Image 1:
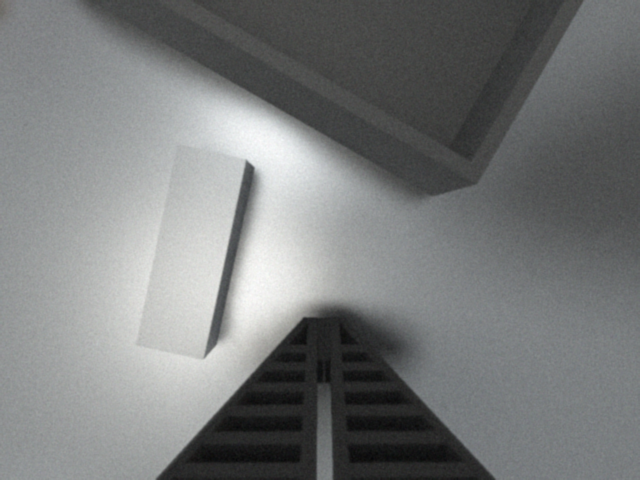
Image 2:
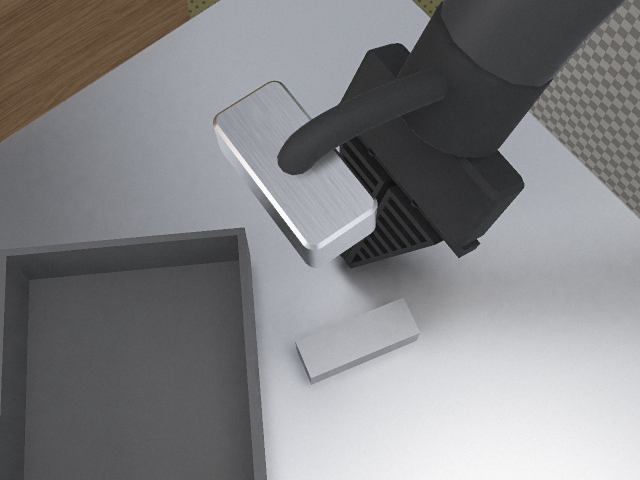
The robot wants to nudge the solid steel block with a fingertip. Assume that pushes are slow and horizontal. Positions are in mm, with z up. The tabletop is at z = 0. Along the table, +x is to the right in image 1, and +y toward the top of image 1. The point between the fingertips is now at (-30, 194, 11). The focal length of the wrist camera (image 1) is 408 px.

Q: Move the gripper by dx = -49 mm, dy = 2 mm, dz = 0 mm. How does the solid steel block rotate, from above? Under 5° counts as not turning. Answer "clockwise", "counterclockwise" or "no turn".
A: clockwise

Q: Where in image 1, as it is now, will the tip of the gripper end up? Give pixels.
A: (171, 321)

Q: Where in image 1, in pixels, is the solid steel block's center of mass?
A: (198, 251)
